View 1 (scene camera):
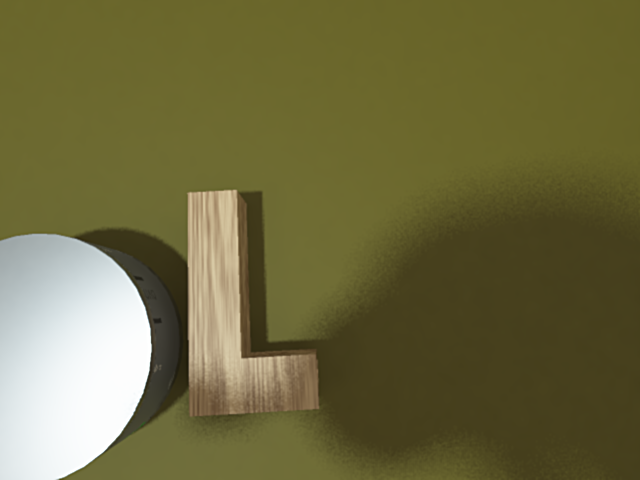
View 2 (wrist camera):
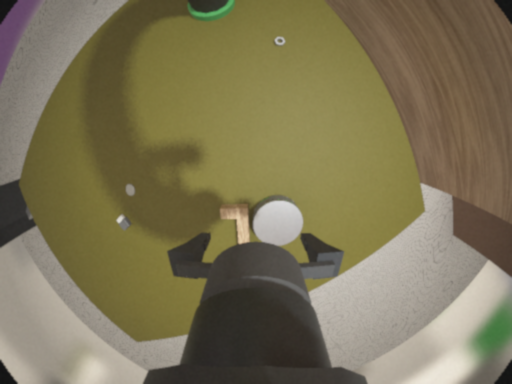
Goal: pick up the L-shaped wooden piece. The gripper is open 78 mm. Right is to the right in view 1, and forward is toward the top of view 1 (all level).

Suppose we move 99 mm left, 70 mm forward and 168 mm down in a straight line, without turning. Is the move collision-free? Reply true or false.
false
